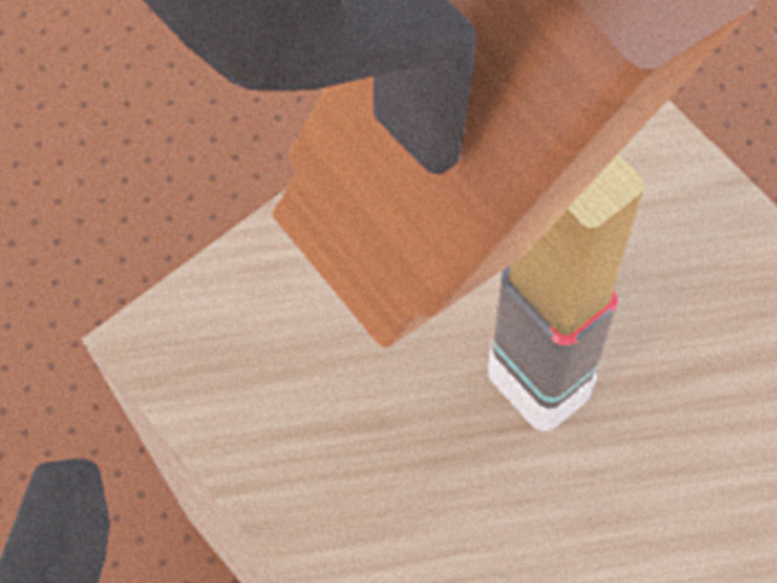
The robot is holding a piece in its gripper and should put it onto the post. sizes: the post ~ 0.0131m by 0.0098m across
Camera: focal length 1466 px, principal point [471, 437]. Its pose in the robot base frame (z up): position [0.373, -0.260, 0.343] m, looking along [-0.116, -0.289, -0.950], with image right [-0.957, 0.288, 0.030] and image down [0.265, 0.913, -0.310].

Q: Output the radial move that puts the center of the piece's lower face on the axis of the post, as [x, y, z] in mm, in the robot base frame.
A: [-29.1, -11.9, 0.0]

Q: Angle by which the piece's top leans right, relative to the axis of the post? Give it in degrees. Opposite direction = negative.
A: 23

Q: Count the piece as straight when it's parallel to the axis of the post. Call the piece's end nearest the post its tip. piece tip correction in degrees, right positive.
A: 23

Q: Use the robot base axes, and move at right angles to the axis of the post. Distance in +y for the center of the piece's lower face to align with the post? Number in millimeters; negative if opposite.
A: -12

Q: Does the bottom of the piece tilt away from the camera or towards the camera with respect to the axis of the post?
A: towards

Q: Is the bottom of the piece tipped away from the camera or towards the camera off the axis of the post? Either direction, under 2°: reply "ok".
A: towards

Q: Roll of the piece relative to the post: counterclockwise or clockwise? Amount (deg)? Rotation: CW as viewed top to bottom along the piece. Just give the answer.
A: counterclockwise, 2°

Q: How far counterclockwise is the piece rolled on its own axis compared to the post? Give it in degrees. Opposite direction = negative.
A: 2

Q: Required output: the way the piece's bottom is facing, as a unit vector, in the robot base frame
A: [0.42, 0.00, -0.91]

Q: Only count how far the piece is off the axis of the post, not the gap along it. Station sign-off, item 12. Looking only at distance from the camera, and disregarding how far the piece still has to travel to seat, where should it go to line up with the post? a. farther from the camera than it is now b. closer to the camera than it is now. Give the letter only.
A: a

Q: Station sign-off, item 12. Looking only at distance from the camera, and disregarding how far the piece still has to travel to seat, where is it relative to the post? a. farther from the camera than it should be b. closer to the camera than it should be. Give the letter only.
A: b

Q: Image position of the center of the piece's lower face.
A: [375, 250]

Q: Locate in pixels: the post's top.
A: [584, 171]

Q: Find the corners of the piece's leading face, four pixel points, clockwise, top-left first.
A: [266, 213], [368, 154], [478, 286], [382, 353]

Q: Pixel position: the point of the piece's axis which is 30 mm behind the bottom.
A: [502, 82]

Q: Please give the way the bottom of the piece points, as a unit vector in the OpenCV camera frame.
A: [-0.43, 0.40, 0.81]

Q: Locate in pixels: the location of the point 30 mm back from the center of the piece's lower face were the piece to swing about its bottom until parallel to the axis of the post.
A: [364, 100]

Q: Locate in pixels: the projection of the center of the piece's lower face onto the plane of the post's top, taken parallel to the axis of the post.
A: [380, 319]
